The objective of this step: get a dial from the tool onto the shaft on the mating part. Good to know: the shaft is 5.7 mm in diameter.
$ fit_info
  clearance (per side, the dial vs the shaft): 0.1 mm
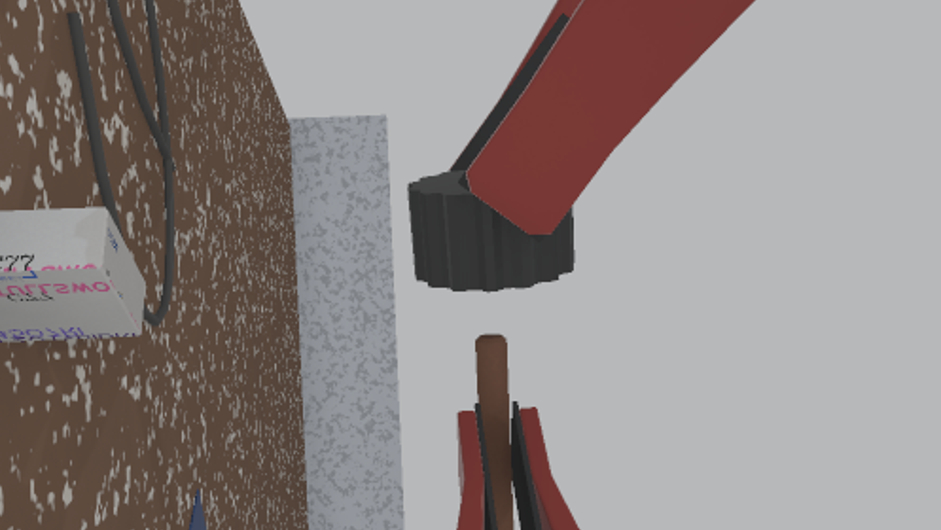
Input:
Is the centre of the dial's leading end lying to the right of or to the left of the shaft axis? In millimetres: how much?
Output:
right, 1.0 mm
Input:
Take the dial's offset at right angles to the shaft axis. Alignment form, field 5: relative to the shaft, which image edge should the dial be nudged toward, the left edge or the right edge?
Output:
Left edge
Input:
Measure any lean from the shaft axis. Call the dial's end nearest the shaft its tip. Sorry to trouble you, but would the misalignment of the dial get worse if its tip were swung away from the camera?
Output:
Yes
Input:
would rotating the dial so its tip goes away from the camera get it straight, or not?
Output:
no
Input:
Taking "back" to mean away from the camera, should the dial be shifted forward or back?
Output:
forward
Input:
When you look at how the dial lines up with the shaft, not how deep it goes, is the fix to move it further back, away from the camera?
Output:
No
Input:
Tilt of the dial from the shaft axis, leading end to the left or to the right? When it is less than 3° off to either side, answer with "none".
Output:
none
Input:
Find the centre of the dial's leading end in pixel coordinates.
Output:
(493,268)
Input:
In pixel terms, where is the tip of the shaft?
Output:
(490,336)
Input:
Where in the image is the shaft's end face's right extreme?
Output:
(502,335)
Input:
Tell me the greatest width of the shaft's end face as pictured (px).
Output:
24 px
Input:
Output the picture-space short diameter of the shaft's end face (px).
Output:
5 px
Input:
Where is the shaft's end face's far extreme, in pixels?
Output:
(490,333)
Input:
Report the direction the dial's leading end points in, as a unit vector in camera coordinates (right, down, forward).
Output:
[0.10, 0.94, 0.32]
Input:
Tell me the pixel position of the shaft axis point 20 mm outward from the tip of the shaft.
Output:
(486,225)
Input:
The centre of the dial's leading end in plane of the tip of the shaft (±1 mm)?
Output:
no
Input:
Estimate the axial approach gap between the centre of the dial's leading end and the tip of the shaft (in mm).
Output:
11.6 mm
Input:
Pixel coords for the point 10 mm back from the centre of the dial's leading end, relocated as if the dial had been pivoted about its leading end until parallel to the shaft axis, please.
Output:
(491,214)
